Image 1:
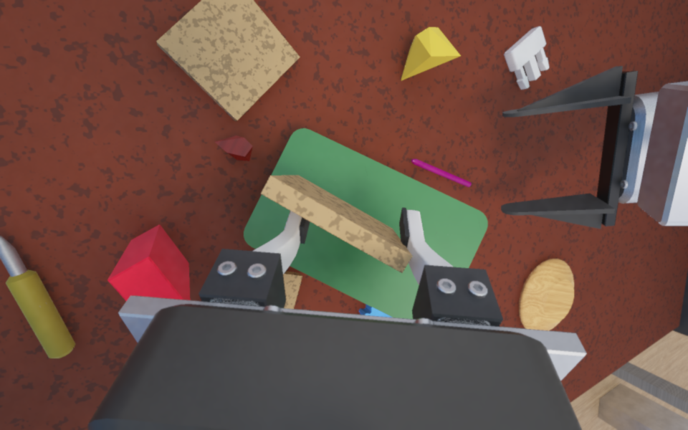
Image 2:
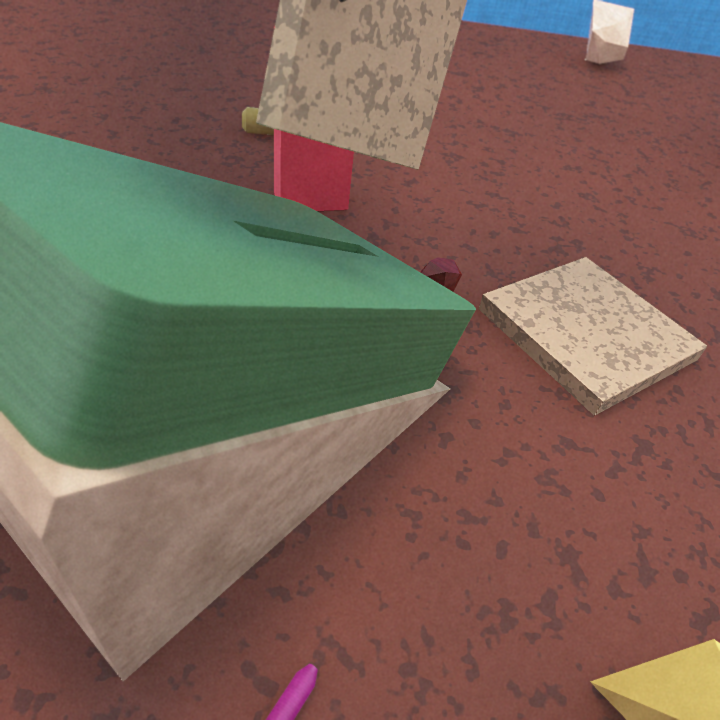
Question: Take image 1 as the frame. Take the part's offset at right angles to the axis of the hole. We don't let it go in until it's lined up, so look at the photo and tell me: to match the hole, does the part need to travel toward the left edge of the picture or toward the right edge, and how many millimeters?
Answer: Toward the left edge, 5.9 mm
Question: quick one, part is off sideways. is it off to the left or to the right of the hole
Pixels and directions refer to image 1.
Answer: to the right
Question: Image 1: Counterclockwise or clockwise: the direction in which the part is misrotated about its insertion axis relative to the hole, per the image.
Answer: clockwise
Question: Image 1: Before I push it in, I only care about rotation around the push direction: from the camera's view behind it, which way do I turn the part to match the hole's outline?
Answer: Counterclockwise
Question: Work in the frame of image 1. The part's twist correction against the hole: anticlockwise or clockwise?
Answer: The twist correction is anticlockwise.
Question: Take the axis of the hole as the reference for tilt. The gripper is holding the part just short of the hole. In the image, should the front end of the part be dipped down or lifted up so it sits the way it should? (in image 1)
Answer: down
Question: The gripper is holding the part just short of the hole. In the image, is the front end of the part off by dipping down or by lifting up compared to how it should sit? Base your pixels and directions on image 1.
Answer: up
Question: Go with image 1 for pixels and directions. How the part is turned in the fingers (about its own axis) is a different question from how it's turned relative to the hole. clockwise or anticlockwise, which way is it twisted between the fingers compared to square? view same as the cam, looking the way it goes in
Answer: clockwise
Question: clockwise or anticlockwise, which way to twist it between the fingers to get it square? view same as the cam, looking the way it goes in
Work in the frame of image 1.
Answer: anticlockwise
